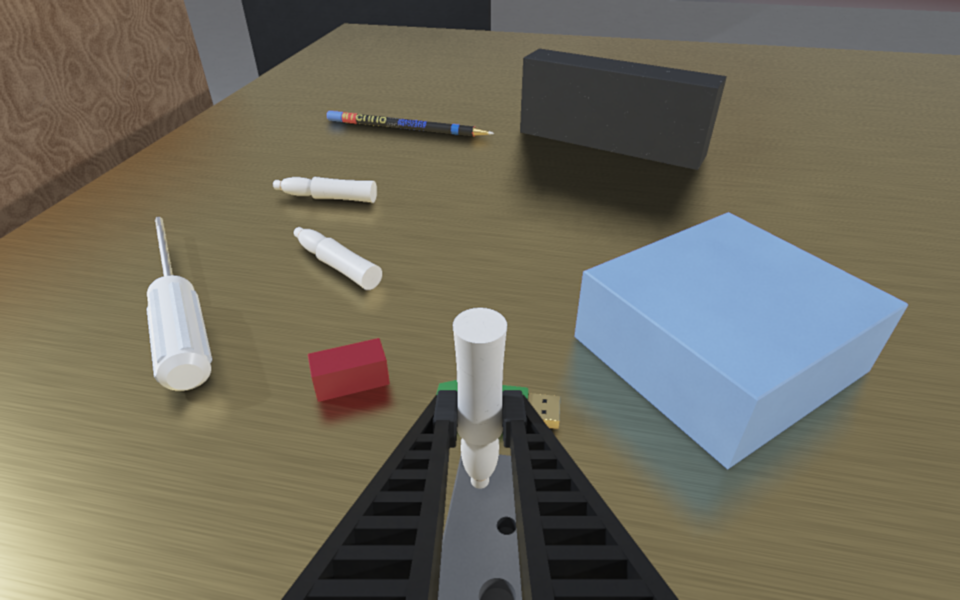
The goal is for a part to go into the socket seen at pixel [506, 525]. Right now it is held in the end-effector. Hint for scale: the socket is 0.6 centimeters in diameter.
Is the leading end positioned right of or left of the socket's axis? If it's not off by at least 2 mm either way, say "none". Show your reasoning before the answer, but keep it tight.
Leading end at (479, 481), socket at (506, 525)
Gap along the axis ≈ 11.4 mm
Pushed straight in, it lands at (479, 503)
Its miss has a component of 27.1 px left
Scale that way ≈ 3.31 px/mm
Offset = 27.1 / 3.31 = 8.2 mm
Final answer: left
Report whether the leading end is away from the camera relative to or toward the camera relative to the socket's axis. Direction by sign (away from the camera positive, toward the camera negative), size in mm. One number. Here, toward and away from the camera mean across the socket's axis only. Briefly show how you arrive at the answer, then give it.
Leading end at (479, 481), socket at (506, 525)
Gap along the axis ≈ 11.4 mm
Pushed straight in, it lands at (479, 503)
Its miss has a component of 21.4 px away from the camera
Scale that way ≈ 3.0 px/mm
Offset = 21.4 / 3.0 = 7.1 mm
Final answer: 7.1
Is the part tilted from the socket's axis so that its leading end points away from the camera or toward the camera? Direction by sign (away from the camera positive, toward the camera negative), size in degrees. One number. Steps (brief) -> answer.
Leading end at (479, 481)
50 mm back along its center line: (479, 358)
If it were straight, that would be at (479, 358)
The difference has a component of 0.0 px away from the camera
At about 2.88 px/mm, that's 0.0 / 2.88 = 0.0 mm
Its tail end leans asin(0.0 / 50) = 0° that way
Final answer: 0
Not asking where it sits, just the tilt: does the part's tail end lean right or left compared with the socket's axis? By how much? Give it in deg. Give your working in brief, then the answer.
Leading end at (479, 481)
50 mm back along its center line: (479, 358)
If it were straight, that would be at (479, 358)
The difference has a component of 0.0 px right
At about 4.13 px/mm, that's 0.0 / 4.13 = 0.0 mm
Its tail end leans asin(0.0 / 50) = 0° that way
Final answer: 0 degrees
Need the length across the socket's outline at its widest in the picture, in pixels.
20 px
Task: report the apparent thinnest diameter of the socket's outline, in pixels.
18 px
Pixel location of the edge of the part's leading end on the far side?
(480, 473)
